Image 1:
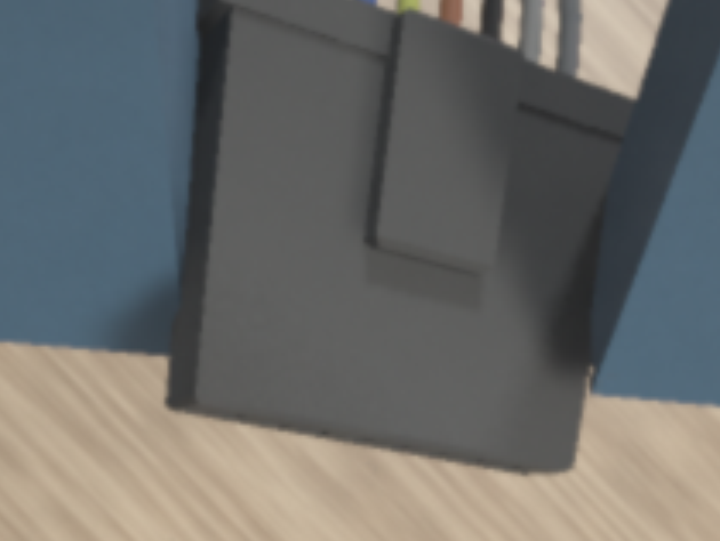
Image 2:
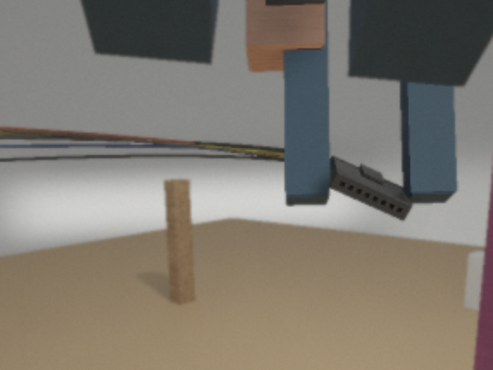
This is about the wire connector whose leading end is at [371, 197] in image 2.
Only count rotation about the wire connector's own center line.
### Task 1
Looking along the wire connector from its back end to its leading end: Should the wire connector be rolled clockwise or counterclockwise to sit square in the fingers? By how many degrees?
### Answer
clockwise, 25°

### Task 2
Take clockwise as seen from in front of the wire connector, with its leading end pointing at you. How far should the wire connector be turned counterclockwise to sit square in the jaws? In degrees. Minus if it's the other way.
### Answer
+25

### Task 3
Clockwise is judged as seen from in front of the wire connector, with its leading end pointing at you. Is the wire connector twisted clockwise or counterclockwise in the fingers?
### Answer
clockwise
